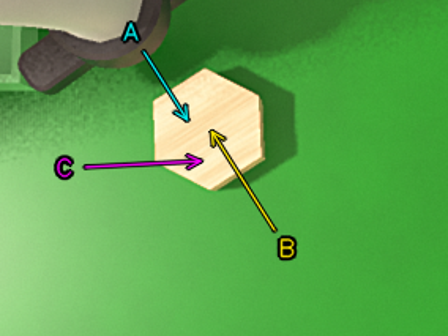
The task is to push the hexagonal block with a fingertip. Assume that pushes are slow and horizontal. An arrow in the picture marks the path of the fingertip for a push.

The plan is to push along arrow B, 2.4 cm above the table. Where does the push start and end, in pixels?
From (274, 230) to (211, 131)

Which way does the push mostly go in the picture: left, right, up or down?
up

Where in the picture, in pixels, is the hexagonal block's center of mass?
(210, 130)

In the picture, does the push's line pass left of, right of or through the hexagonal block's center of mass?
Through it

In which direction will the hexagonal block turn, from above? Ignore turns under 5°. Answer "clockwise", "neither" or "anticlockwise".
neither
